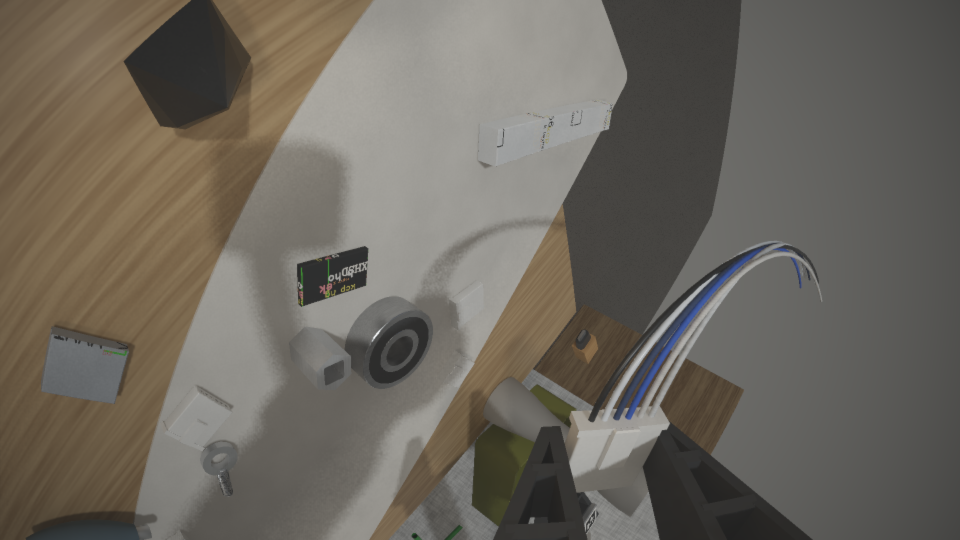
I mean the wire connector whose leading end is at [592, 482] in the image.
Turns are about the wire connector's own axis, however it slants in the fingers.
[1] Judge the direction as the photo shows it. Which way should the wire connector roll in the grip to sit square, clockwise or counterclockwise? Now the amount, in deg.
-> 7 deg clockwise
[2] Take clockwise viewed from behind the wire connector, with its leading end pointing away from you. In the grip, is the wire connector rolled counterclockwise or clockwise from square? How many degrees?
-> 7 deg counterclockwise
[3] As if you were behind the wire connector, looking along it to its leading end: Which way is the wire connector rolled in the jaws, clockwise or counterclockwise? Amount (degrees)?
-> 7 deg counterclockwise
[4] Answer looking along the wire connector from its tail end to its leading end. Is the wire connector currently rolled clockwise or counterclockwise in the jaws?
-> counterclockwise
